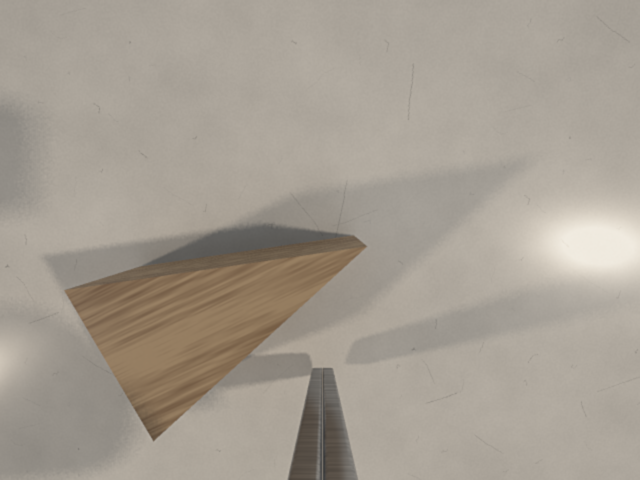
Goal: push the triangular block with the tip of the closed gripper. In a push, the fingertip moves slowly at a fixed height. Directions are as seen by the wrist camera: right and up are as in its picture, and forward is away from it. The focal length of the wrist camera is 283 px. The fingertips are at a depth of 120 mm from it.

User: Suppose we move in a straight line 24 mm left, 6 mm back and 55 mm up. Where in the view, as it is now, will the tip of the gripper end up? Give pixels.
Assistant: [263, 244]

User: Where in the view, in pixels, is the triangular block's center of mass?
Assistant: [214, 308]

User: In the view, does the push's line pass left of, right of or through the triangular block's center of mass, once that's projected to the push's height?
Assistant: Right of it

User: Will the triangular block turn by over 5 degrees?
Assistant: Yes

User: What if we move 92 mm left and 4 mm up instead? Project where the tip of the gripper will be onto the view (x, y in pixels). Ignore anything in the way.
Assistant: [105, 366]
